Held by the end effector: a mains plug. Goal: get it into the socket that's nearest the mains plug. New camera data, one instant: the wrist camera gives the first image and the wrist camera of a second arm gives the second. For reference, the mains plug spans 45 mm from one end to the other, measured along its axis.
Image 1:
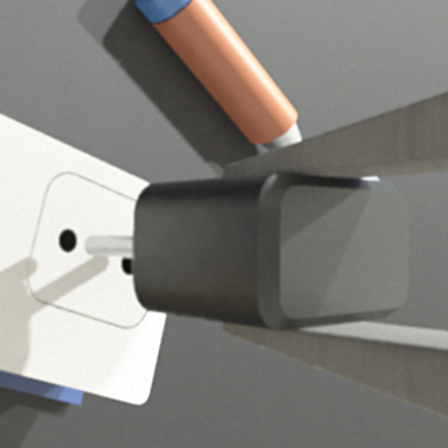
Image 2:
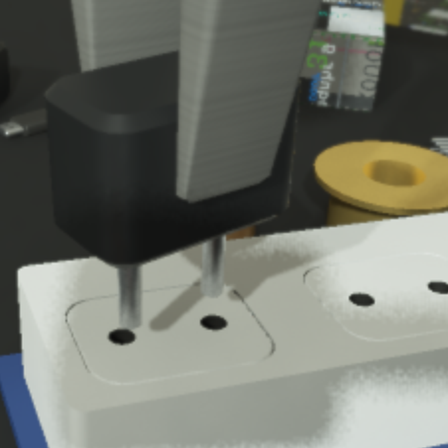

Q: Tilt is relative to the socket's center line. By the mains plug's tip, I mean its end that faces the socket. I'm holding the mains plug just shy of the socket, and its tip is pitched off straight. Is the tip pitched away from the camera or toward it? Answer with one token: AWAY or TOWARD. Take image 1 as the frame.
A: TOWARD
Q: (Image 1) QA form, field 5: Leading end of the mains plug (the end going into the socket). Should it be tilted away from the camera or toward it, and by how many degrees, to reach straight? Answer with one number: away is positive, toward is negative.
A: 2°
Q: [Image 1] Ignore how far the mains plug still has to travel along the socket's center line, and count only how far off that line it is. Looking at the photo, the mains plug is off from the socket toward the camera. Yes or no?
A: No
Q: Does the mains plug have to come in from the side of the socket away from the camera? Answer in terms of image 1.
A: Yes
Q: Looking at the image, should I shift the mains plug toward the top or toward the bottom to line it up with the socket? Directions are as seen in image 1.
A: Shift it toward the bottom of the image.
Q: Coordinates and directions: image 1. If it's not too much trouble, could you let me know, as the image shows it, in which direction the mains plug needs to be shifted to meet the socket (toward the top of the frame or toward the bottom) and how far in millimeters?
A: Toward the bottom of the frame, 2 mm
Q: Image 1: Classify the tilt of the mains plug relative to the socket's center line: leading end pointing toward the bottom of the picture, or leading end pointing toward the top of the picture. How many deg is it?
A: 0°
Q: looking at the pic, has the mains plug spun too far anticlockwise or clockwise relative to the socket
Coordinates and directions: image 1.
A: anticlockwise
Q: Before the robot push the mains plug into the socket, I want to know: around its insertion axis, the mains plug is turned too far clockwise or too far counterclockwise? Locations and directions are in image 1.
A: Too far counterclockwise
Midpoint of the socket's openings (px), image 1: (99, 252)
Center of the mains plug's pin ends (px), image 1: (122, 244)
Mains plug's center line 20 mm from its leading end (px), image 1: (204, 247)
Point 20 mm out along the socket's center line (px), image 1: (171, 255)
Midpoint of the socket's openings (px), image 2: (168, 329)
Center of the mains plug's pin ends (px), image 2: (172, 308)
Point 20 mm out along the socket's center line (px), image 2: (173, 239)
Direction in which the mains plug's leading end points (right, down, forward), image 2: [-0.01, 0.80, 0.60]
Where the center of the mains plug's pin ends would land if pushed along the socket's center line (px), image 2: (170, 335)
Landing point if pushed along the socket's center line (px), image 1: (102, 244)
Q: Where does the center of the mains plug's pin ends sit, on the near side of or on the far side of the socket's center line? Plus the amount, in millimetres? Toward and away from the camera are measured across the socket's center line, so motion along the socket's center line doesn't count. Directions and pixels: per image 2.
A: Near side, 2 mm
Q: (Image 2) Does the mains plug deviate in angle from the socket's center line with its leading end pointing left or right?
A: Right
